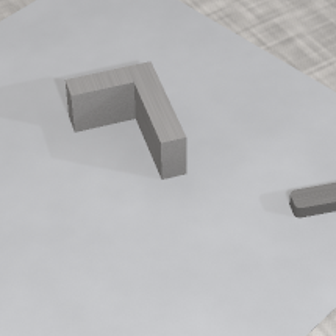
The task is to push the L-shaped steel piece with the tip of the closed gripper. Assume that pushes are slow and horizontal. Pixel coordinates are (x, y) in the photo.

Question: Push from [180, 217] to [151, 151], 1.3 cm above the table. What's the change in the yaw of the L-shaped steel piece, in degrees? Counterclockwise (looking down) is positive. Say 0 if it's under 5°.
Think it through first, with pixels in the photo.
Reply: In the photo, it goes mostly up.
The center of mass is at [136, 112].
The push's line passes through the center of mass.
Pushing up, through the center of mass, slides it with almost no turn.
Answer: 0
